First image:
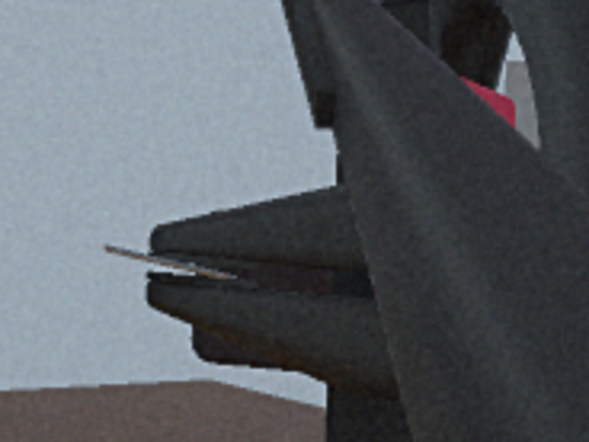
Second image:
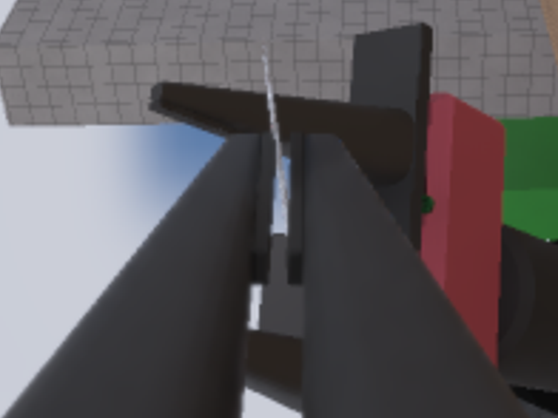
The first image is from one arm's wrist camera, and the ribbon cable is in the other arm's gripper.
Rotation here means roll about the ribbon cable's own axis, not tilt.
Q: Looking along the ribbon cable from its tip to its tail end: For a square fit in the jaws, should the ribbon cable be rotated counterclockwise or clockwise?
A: Counterclockwise
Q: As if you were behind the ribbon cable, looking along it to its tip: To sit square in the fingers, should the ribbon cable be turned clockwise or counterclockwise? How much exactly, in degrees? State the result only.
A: Clockwise, 9°
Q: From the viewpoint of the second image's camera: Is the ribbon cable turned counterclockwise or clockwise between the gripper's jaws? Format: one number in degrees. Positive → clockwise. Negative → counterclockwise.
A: -9
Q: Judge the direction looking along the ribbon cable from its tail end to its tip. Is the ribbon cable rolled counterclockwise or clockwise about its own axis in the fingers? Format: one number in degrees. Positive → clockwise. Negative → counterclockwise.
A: -9
